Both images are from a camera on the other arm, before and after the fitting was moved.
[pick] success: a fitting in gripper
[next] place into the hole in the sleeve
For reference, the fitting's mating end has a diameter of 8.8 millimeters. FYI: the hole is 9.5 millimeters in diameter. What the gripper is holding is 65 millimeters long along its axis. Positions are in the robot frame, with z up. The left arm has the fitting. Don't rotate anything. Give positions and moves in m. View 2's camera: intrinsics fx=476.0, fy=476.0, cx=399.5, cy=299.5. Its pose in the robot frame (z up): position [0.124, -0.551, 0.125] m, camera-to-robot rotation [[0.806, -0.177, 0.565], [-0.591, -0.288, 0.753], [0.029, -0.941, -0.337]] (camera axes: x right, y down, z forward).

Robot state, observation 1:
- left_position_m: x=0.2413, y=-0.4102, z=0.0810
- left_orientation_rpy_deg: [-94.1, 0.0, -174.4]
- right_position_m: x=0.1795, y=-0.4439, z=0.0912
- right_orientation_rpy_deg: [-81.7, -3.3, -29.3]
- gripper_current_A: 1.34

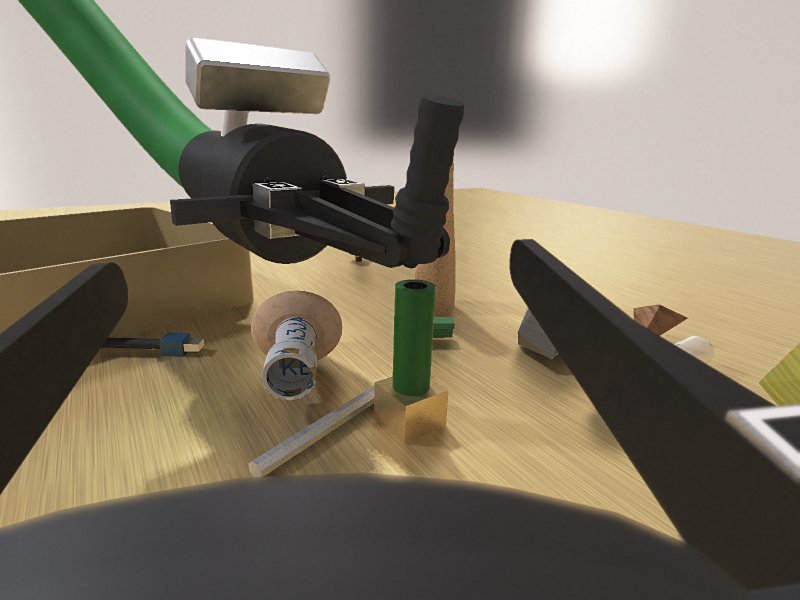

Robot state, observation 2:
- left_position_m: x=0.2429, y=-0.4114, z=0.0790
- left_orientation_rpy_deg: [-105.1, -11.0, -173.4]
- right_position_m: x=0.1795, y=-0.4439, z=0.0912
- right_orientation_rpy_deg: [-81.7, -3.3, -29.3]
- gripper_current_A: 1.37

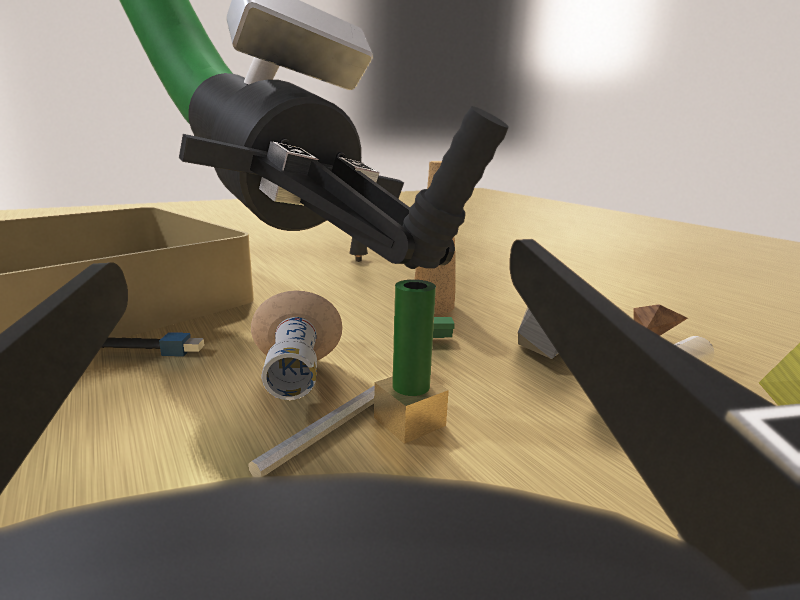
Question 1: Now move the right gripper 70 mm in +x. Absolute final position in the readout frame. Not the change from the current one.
x=0.2495, y=-0.4439, z=0.0912

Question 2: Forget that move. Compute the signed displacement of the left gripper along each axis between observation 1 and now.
x=0.0016, y=-0.0012, z=-0.0020
